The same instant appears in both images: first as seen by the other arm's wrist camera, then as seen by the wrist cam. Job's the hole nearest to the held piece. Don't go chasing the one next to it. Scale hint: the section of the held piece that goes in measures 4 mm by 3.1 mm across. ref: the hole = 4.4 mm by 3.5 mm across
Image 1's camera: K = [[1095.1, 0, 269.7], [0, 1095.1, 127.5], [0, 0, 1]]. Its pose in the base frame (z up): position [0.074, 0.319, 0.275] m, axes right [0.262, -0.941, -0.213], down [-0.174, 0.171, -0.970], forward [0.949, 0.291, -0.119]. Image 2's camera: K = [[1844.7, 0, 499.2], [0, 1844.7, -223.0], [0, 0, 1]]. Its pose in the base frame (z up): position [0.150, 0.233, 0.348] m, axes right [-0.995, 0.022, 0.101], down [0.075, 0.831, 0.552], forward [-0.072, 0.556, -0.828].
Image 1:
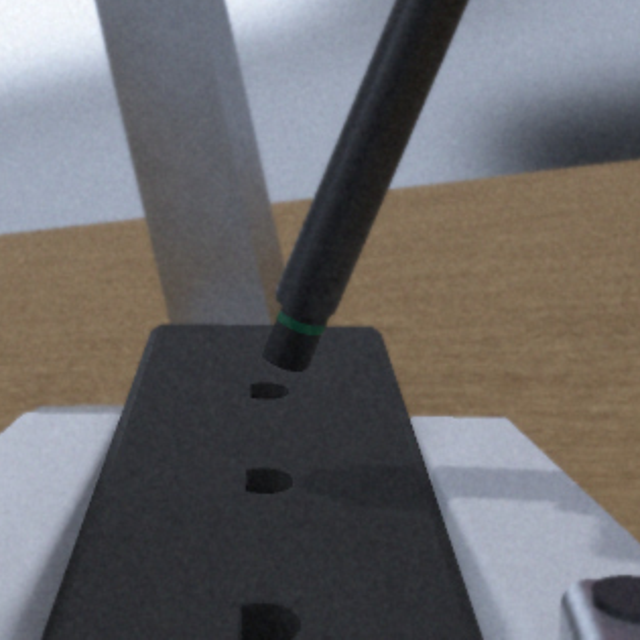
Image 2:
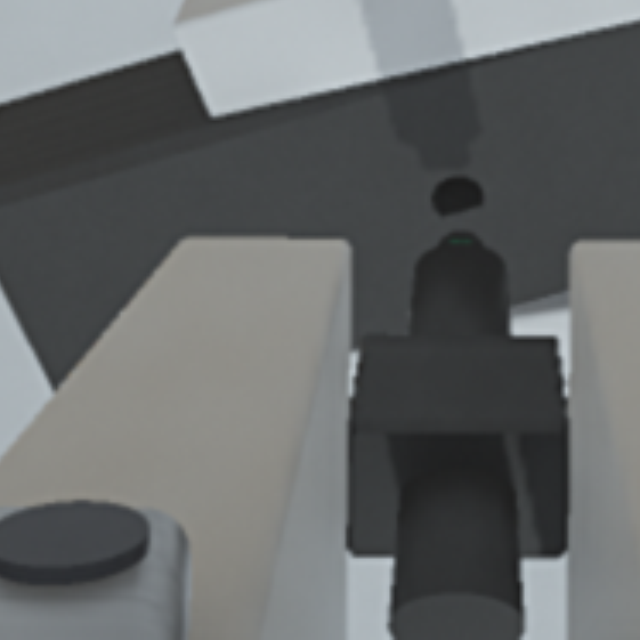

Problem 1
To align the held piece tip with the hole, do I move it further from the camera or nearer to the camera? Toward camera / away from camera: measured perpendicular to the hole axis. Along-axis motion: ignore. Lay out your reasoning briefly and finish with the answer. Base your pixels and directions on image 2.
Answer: Image 2: tip at [460, 255], hole at [458, 199]
Image 1: tip at [282, 357], hole at [264, 479]
Let g be the gap along the axis, d the offset away from image 2's camera, and s the offset to the right in image 2
s ≈ 0.1 mm
In image 2 it looks 4.3 mm out along the axis: 0.56 g + 0.83 d = 4.3
In image 1 it looks 8.4 mm out along the axis: 0.91 g + 0.12 d - 0.4 s = 8.4
Solving: g = 9.4 mm, d = -1.2 mm
Answer: Further
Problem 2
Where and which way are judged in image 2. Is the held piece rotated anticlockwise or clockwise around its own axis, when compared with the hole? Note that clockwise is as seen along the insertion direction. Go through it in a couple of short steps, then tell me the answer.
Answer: Across its tip, its midline runs from [435, 255] to [486, 255]
Matched to the hole, that would run from [436, 263] to [485, 247]
So it's rolled about 19° clockwise
Answer: Clockwise
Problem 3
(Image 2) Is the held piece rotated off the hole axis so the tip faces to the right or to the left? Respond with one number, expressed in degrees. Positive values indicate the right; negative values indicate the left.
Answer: 0
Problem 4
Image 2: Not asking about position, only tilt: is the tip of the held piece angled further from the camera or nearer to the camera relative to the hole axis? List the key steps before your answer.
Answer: If it were straight, the held piece would be seen about 36° from end-on
It's seen about 15° from end-on
Its back end leans 36 - 15 = 21° nearer to the camera, so its tip points further from the camera
Answer: Further
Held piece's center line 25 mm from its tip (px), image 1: [417, 35]
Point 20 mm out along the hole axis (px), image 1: [267, 212]
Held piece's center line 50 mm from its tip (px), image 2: [457, 511]
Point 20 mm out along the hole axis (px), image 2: [460, 358]
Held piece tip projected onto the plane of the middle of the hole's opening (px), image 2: [459, 185]
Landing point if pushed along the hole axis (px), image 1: [280, 483]
